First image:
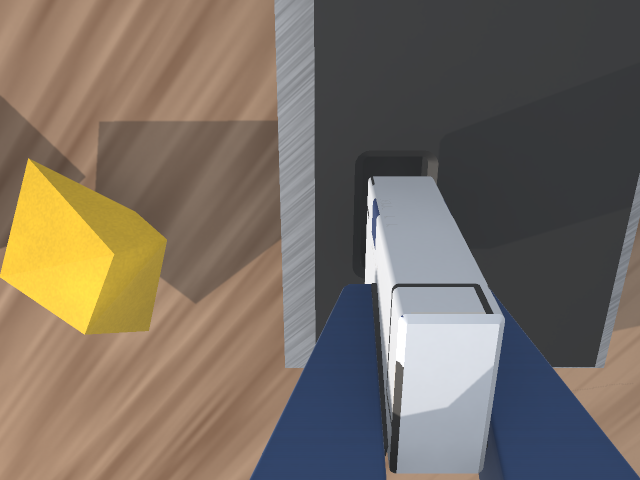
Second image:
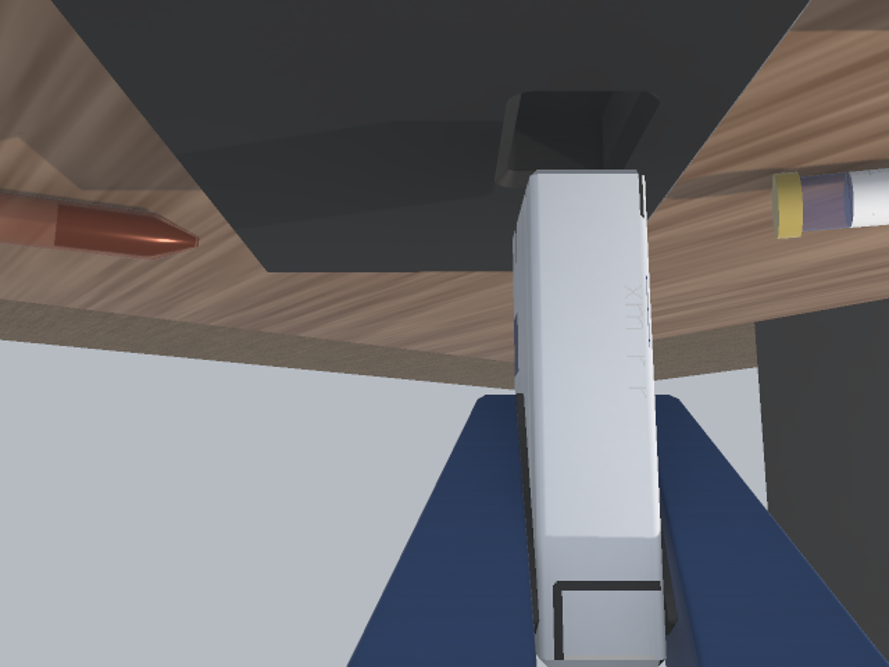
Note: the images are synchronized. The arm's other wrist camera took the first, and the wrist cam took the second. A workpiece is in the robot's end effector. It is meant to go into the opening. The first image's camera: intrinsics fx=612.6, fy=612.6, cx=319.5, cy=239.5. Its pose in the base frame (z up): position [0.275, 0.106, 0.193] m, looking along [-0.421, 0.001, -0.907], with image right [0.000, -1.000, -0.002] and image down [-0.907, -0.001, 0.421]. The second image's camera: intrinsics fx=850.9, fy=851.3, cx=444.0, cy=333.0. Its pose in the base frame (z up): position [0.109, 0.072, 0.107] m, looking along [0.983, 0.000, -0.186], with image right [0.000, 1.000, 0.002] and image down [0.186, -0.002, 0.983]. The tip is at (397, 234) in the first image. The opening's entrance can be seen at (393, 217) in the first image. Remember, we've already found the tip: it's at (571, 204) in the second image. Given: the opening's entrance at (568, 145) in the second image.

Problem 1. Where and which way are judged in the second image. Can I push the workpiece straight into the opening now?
Yes. It's lined up and straight, so push it straight in.
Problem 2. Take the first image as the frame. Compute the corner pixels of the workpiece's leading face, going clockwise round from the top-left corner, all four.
(372, 179), (428, 179), (420, 284), (368, 284)
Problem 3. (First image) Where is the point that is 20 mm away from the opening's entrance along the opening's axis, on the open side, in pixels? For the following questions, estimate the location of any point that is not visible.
(404, 255)
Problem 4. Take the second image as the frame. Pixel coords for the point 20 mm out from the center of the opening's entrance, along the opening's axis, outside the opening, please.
(572, 286)
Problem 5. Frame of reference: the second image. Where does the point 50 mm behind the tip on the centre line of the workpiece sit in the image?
(582, 586)
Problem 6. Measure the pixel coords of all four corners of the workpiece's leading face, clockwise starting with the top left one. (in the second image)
(537, 169), (636, 169), (598, 233), (518, 233)
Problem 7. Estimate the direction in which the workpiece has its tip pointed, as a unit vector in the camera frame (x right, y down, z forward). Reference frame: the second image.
[0.00, -0.98, 0.18]
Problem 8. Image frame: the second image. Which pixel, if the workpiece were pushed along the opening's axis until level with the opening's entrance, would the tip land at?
(569, 144)
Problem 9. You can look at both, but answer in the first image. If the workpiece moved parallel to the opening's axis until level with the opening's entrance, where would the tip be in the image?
(393, 219)
